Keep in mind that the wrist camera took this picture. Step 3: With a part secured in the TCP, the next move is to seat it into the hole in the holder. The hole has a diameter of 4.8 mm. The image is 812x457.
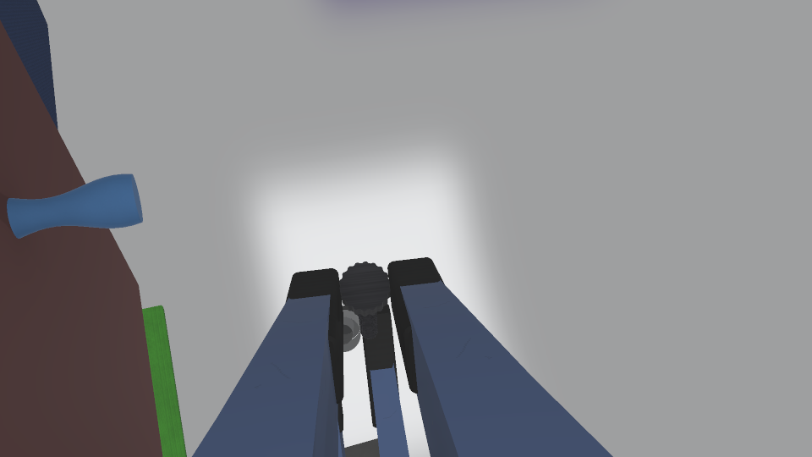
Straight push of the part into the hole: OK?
No. Swing the part's back end 2° right and 21° down in the image, pivoting on its tip. Move the part 6.3 mm left and 1.6 mm down in the image. Then guide it straight in.

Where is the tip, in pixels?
(369, 331)

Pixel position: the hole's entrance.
(343, 334)

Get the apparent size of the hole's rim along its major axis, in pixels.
20 px

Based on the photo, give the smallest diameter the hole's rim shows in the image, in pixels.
20 px

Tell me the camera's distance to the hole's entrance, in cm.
16.2 cm

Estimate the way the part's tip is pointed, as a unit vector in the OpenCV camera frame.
[-0.02, 0.39, 0.92]

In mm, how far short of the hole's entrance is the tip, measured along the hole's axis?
Unclear when looking along the axis: roughly 0 to 14 mm. A look from the side would settle it.

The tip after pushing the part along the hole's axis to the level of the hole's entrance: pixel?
(368, 327)

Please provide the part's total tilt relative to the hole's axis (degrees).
21°
